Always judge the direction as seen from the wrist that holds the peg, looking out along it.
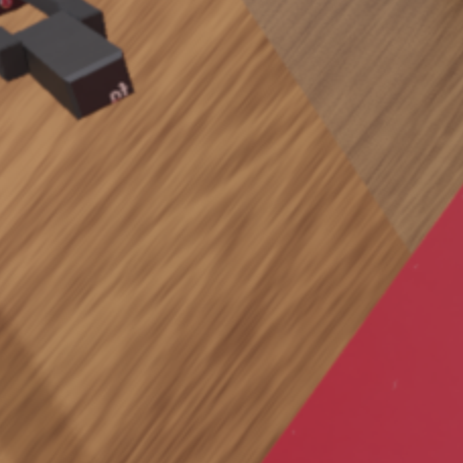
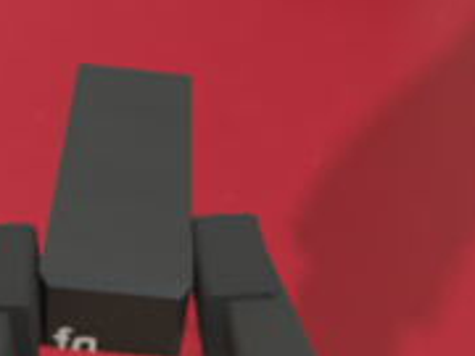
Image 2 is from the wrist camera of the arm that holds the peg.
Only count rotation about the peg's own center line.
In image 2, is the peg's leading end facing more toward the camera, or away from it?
Away
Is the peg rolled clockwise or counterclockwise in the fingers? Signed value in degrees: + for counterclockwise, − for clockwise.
-6
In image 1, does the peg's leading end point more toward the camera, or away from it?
Toward
